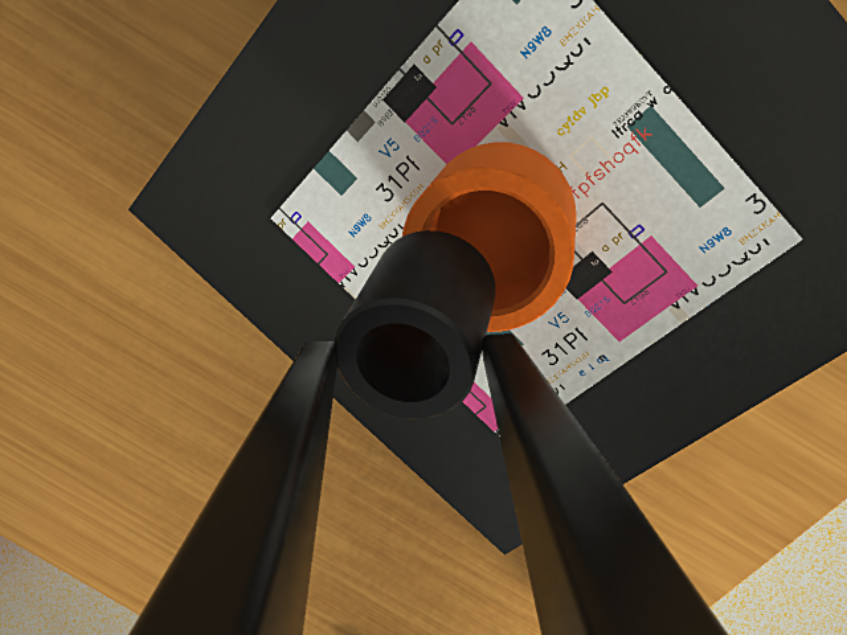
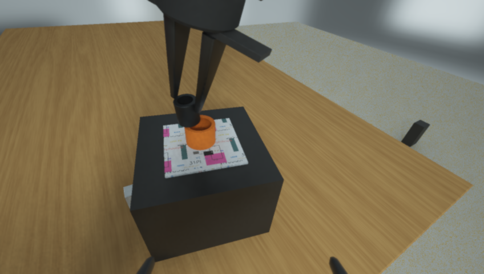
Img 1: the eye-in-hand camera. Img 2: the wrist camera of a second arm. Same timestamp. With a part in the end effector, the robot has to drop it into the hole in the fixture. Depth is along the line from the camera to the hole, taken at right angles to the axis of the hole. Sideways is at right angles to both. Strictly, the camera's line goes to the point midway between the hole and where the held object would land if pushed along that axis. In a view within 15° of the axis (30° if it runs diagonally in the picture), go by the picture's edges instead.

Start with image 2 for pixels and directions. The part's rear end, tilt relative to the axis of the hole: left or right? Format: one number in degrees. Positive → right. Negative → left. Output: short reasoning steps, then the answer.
Leading end at (189, 120)
20 mm back along its center line: (186, 106)
If it were straight, that would be at (187, 105)
The difference has a component of 1.3 px left
At about 0.9 px/mm, that's 1.3 / 0.9 = 1.4 mm
Its rear end leans asin(1.4 / 20) = 4° that way, so its leading end points right
Answer: -4

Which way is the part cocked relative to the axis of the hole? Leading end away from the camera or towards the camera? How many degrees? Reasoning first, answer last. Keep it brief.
Leading end at (189, 120)
20 mm back along its center line: (186, 106)
If it were straight, that would be at (187, 105)
The difference has a component of 0.7 px towards the camera
At about 0.46 px/mm, that's 0.7 / 0.46 = 1.5 mm
Its rear end leans asin(1.5 / 20) = 4° that way, so its leading end points away from the camera
Answer: Away, 4°
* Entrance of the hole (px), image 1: (485, 254)
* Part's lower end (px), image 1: (434, 286)
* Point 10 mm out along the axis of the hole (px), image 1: (478, 271)
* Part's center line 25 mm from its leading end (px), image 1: (408, 350)
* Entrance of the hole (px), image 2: (199, 123)
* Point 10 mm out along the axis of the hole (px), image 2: (199, 116)
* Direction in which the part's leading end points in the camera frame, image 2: [-0.01, 0.71, 0.70]
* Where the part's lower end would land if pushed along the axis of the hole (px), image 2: (189, 123)
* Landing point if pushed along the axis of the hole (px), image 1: (438, 279)

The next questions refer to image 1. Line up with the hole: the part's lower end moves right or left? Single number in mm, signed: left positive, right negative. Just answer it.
-6.9
